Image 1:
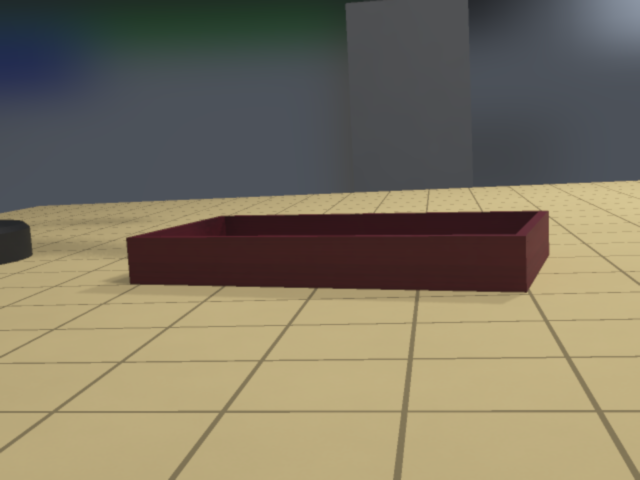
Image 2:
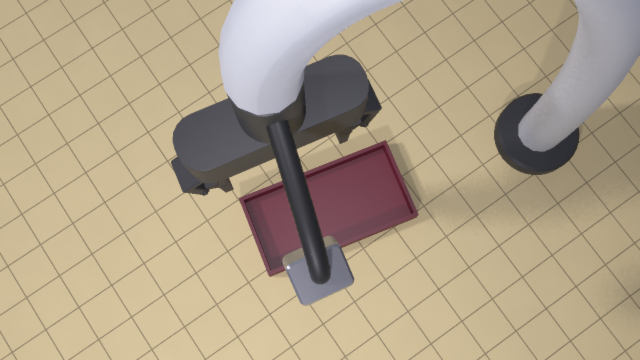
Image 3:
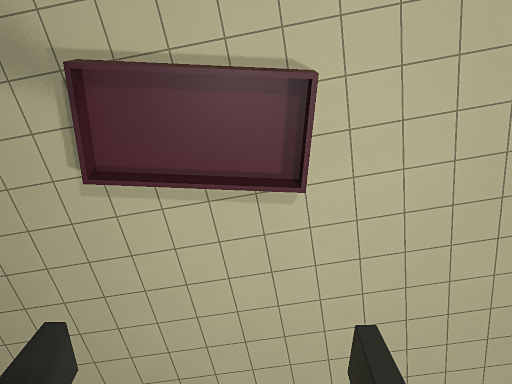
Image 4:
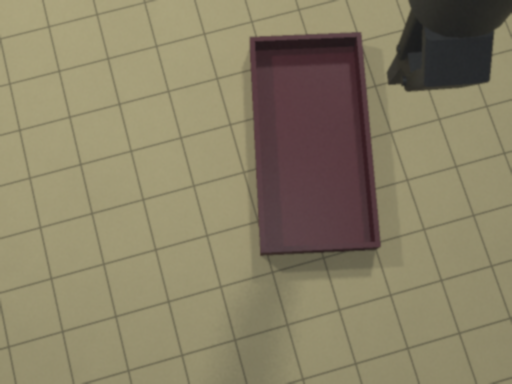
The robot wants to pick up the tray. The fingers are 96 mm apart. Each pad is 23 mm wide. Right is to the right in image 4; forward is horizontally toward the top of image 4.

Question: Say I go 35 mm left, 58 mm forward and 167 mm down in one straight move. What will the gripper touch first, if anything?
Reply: Nothing
